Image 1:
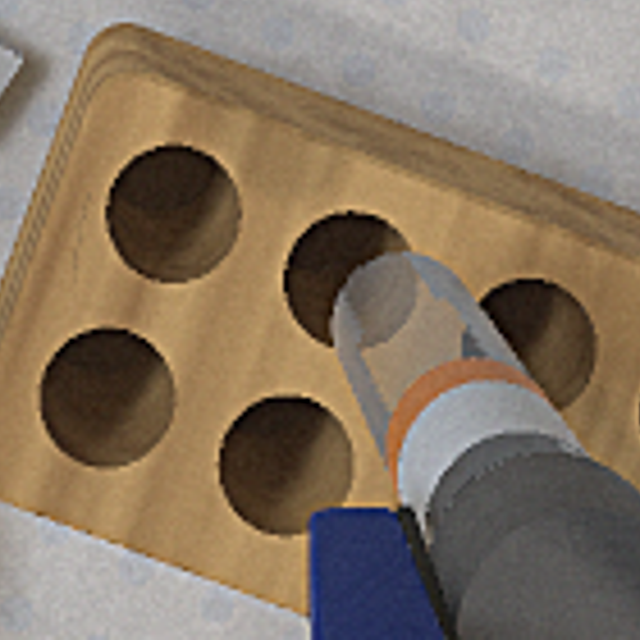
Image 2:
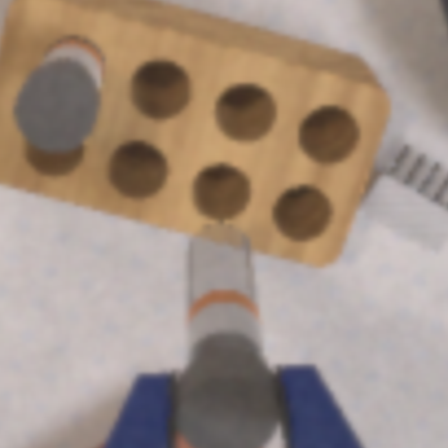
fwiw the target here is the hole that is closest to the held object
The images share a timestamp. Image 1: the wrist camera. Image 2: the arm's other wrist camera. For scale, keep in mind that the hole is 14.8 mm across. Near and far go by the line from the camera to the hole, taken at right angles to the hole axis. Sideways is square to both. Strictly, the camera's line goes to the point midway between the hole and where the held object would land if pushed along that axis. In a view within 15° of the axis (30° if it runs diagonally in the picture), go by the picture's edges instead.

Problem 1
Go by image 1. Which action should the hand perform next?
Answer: Shift the held object 2.6 mm left and 2.6 mm farther from the camera. Then push it straight in.
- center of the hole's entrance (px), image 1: (351, 280)
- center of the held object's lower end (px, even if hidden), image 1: (403, 324)
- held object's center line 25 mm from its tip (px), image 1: (455, 416)
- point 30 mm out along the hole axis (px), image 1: (398, 376)
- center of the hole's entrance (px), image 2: (220, 192)
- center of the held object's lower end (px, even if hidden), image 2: (219, 250)
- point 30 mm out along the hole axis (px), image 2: (224, 242)
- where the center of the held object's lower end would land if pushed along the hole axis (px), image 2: (217, 206)
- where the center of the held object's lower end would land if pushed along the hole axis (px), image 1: (361, 247)
